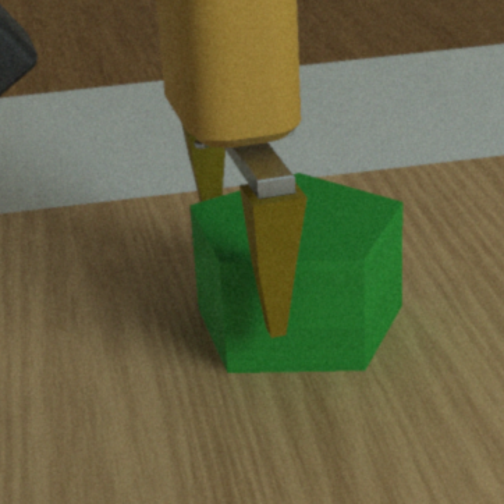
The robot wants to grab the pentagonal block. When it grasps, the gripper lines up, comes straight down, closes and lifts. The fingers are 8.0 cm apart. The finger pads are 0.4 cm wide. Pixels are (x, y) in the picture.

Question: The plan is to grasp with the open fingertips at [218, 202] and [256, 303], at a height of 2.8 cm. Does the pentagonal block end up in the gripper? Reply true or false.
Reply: true
